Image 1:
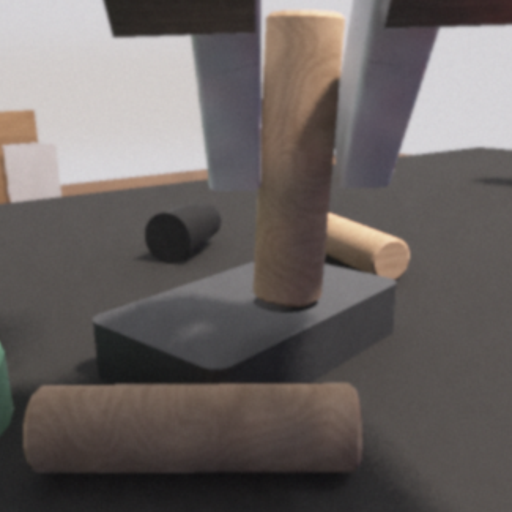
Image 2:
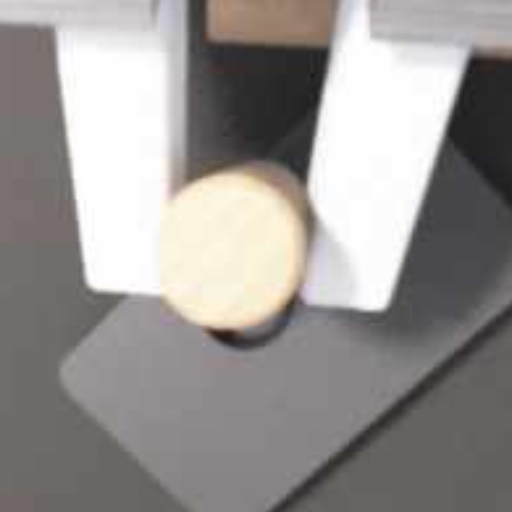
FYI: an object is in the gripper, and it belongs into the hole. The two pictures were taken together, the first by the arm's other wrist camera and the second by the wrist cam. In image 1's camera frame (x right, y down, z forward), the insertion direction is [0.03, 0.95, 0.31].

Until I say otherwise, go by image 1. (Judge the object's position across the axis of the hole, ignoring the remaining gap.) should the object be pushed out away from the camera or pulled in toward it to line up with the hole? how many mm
pushed out away from the camera, 16.6 mm
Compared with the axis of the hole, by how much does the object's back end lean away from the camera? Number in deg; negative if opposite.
0
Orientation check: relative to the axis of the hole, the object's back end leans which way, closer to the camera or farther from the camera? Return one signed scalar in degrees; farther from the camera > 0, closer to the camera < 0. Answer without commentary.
0
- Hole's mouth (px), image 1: (285, 301)
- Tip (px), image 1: (286, 295)
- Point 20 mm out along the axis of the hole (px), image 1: (285, 229)
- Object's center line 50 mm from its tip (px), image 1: (301, 78)
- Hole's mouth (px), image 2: (245, 302)
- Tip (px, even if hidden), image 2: (258, 212)
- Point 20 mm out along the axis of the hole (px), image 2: (245, 323)
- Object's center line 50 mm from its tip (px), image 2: (235, 242)
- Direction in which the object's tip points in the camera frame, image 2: [0.17, -0.30, 0.94]
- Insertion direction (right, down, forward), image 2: [0.11, -0.31, 0.94]
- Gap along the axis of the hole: 7.5 mm
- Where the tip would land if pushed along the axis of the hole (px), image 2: (258, 208)
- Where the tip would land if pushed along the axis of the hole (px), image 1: (286, 324)
